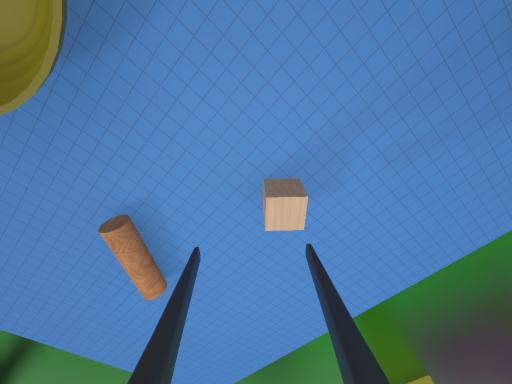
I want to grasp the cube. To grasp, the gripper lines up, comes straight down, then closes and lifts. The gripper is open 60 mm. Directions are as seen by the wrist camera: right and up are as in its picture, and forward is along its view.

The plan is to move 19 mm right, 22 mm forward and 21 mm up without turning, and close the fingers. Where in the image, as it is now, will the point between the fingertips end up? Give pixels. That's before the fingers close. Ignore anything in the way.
(282, 209)

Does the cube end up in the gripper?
Yes.

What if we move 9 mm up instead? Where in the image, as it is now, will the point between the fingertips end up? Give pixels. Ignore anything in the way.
(253, 234)

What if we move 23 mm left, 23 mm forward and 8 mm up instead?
(218, 229)

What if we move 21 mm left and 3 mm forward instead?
(216, 249)
